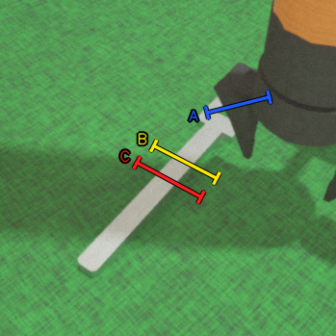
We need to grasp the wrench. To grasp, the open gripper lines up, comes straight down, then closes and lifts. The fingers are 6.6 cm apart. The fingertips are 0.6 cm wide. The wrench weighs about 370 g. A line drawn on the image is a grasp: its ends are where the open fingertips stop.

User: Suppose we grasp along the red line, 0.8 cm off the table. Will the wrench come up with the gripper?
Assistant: Yes
